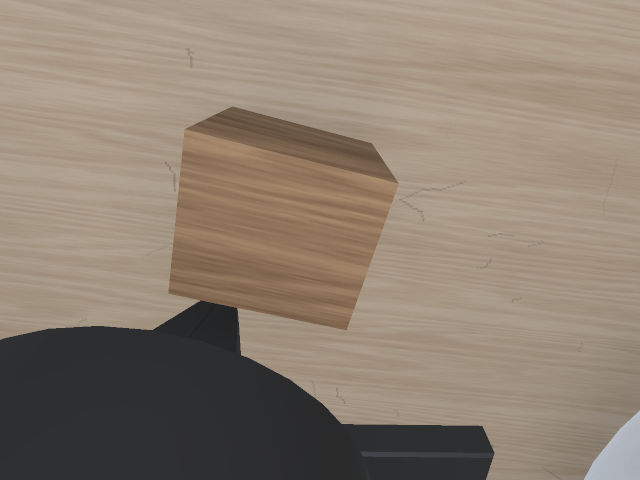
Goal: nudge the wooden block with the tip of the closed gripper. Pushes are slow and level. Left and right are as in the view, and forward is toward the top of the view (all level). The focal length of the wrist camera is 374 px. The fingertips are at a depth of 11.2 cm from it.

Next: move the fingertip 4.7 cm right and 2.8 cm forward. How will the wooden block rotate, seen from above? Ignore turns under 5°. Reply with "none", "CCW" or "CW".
CCW

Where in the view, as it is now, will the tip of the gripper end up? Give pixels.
[387, 223]

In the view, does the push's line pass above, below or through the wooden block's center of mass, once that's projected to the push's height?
Below it
